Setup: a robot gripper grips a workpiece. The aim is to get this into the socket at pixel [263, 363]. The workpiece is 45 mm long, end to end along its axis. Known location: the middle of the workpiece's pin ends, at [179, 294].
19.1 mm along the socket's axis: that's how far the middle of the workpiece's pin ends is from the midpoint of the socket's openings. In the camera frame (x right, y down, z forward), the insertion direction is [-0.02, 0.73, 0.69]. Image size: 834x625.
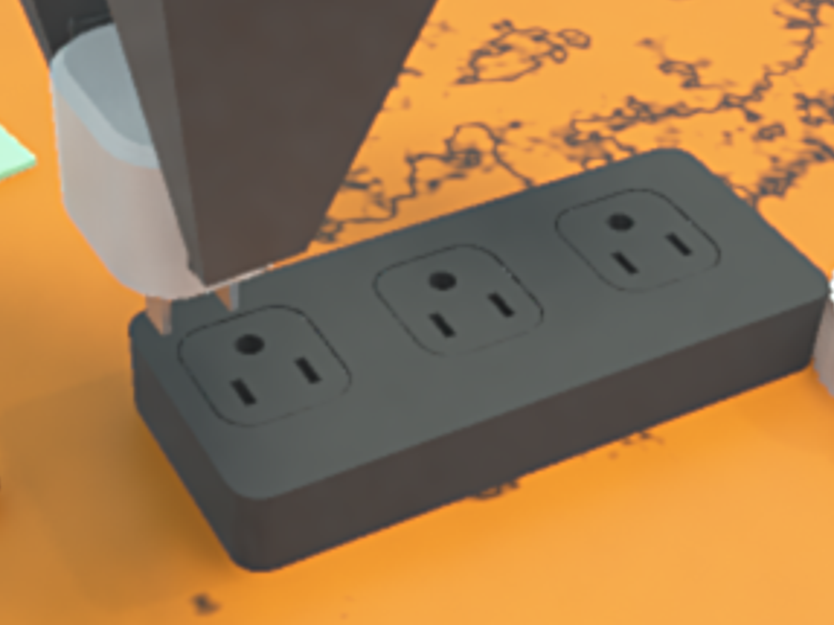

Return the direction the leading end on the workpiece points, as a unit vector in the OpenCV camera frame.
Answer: [-0.03, 0.71, 0.70]

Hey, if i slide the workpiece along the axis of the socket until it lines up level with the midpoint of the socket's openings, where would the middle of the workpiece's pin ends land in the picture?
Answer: [184, 376]

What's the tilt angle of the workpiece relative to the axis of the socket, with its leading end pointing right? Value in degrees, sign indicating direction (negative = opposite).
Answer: -1

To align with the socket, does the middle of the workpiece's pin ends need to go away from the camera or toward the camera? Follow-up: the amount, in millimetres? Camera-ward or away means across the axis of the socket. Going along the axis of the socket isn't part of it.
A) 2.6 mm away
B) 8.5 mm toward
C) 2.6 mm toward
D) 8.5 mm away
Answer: A
